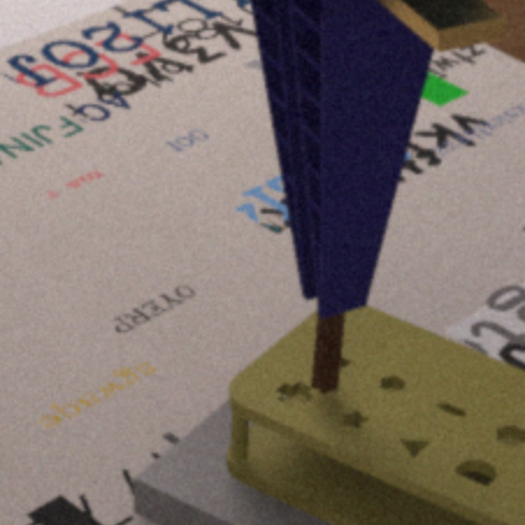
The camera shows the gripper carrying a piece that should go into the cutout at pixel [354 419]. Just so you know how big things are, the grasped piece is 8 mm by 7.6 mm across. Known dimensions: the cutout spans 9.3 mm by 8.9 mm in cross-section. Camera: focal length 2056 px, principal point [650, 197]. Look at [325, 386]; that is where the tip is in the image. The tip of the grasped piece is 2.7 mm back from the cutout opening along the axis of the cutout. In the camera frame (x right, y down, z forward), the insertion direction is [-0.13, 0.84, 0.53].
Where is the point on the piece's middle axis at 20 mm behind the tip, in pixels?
[330, 333]

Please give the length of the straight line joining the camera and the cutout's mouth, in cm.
61.1 cm

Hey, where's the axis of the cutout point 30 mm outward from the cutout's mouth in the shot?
[359, 336]

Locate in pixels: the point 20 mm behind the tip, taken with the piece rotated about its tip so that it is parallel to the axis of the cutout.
[328, 332]

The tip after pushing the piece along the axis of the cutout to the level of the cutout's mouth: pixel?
[324, 393]

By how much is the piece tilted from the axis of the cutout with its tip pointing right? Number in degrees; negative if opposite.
-2

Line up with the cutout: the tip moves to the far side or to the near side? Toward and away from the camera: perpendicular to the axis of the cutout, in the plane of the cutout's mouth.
near side

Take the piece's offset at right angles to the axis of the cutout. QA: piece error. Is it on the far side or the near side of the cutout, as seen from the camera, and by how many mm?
Far side, 11.4 mm

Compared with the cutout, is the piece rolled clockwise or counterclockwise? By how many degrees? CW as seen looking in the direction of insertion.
Unclear from this view: somewhere between 35° clockwise and 3° clockwise. A closer look or another angle would help.
